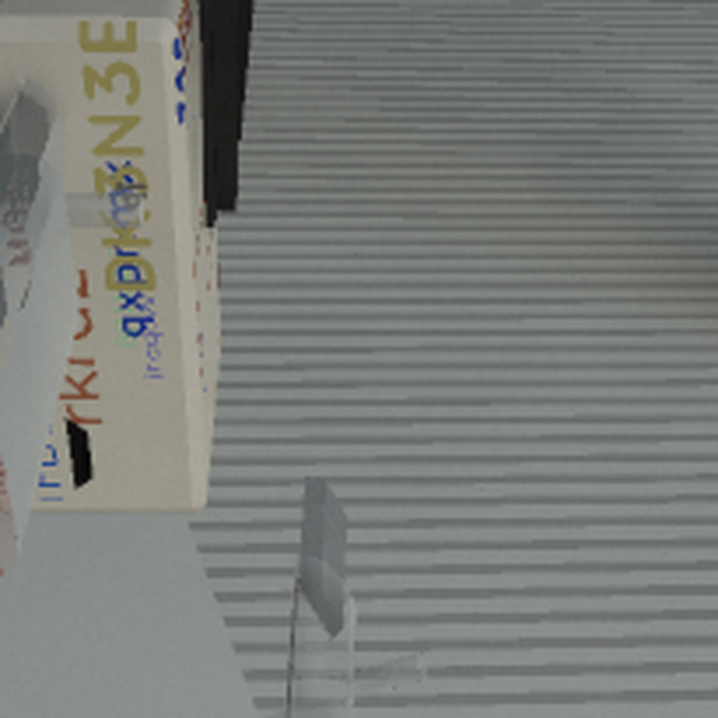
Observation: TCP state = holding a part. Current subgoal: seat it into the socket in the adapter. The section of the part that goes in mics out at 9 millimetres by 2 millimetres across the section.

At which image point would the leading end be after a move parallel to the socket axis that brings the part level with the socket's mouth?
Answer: x=328, y=493
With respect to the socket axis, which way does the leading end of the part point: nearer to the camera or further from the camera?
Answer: Nearer
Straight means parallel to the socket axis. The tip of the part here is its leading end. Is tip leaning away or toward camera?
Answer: toward
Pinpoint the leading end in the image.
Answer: x=328, y=499
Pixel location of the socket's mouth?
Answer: x=80, y=454
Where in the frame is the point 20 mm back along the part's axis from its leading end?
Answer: x=323, y=618
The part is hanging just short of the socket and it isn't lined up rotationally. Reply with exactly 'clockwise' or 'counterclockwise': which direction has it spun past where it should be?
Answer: counterclockwise
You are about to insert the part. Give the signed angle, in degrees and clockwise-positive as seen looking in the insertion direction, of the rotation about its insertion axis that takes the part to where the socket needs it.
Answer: +26°
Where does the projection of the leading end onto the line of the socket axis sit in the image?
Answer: x=79, y=460
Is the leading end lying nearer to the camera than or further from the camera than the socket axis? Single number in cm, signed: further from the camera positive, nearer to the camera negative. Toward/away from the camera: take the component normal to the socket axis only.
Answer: 0.14
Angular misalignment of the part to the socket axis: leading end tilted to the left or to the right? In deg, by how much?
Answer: 1° right
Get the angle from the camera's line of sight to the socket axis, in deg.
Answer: 33
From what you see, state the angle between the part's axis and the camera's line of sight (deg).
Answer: 39
